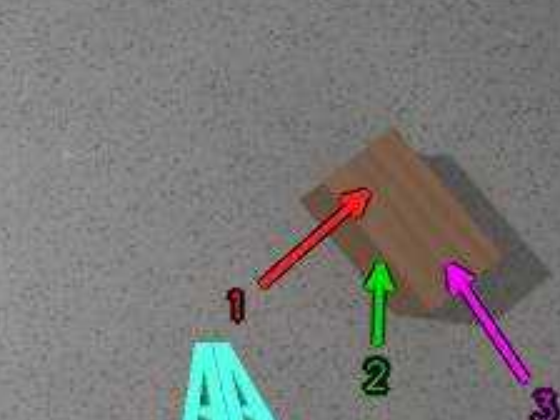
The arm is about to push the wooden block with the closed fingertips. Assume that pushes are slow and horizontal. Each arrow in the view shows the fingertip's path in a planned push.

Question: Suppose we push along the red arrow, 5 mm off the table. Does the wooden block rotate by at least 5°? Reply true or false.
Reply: true
